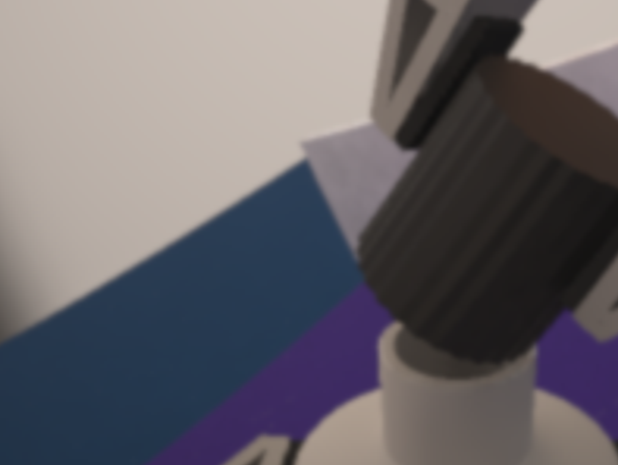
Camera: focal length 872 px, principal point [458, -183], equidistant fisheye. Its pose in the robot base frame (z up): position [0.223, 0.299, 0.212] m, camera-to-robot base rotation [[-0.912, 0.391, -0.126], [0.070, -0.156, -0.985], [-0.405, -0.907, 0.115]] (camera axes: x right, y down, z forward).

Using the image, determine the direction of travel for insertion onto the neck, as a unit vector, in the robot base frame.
[0.39, -0.16, -0.91]

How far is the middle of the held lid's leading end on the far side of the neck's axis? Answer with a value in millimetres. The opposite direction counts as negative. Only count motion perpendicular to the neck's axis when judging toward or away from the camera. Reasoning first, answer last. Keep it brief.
Leading end at [447, 288], neck at [457, 343]
Gap along the axis ≈ 9.8 mm
Pushed straight on, it lands at [448, 350]
Its miss has a component of 6.9 px towards the camera
Scale that way ≈ 4.16 px/mm
Offset = 6.9 / 4.16 = 1.7 mm
Final answer: -1.7

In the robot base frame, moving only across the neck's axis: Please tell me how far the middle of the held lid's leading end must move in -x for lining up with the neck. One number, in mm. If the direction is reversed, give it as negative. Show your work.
Move right ≈ 1.2 mm, along [-0.91, 0.06, -0.40]
Move away from the camera ≈ 1.7 mm, along [-0.12, -0.99, 0.12]
x: 1.2 × -0.91 + 1.7 × -0.12 = -1.3 mm
Final answer: 1.3

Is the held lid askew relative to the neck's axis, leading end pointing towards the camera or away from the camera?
away

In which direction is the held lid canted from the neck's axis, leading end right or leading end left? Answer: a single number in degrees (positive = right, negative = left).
-31

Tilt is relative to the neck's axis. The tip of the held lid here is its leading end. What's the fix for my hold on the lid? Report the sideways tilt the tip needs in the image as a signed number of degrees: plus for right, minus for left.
31°

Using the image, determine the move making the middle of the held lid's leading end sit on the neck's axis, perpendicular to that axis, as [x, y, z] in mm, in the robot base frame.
[-1.3, -1.6, -0.3]

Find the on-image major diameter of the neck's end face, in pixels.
151 px

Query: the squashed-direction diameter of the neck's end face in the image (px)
81 px

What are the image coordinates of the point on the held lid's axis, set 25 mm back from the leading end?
[559, 141]

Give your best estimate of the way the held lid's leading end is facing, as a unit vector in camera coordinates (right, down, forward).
[-0.52, 0.85, 0.09]

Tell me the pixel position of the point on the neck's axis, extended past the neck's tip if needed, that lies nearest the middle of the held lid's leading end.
[457, 282]
